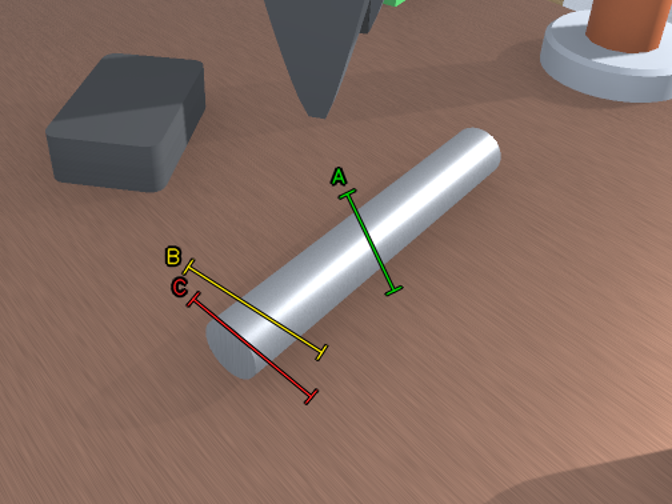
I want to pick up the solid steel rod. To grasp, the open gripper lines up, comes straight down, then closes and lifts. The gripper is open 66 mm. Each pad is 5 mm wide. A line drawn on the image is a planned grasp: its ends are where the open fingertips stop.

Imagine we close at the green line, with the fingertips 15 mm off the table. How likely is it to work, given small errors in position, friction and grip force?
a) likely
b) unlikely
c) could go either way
b
